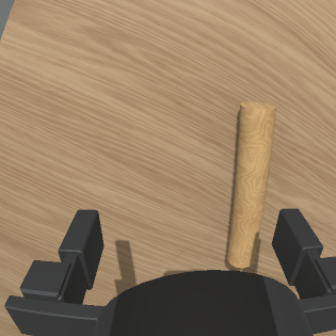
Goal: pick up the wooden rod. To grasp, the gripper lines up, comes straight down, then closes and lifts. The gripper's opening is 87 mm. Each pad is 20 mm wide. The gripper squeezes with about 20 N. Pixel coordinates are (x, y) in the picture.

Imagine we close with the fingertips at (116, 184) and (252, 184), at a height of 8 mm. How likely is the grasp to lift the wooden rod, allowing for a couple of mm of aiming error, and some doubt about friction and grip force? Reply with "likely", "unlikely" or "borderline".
unlikely
